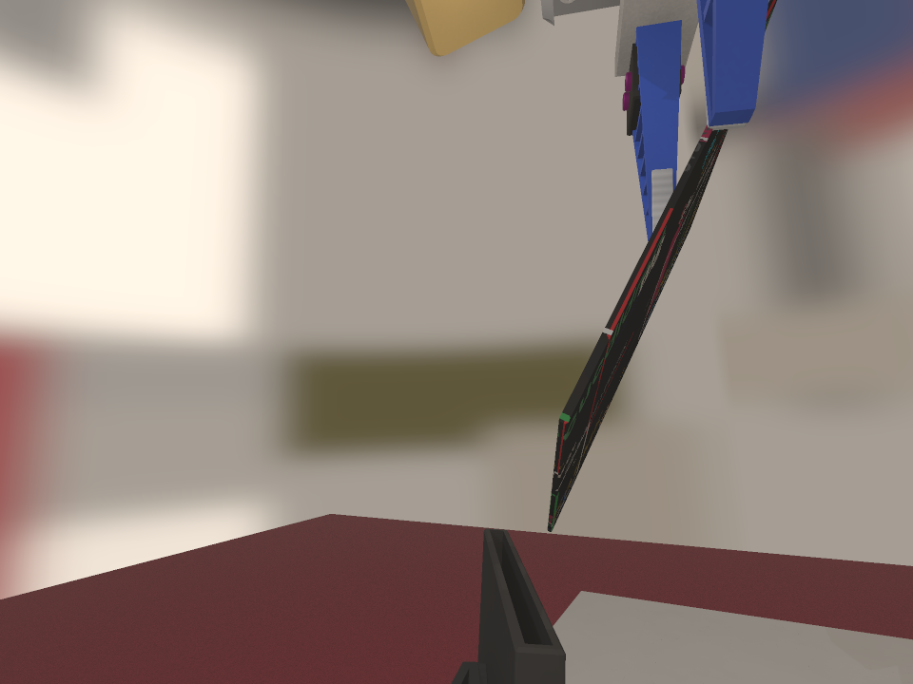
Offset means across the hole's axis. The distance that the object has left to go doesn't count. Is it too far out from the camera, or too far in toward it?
Too far in toward the camera, 16.8 mm.

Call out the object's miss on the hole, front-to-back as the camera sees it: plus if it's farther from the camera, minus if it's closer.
-16.8 mm

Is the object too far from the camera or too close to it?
Too close to the camera, by 16.8 mm.

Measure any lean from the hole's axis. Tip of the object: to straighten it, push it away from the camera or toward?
Away

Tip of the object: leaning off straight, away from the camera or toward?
Toward

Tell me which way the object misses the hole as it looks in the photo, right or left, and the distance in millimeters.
Right, 6.3 millimeters

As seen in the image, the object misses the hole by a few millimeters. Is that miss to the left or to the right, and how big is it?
To the right, 6.3 mm

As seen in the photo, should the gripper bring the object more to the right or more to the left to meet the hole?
It should bring it more to the left.

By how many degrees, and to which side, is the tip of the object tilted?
24° to the left
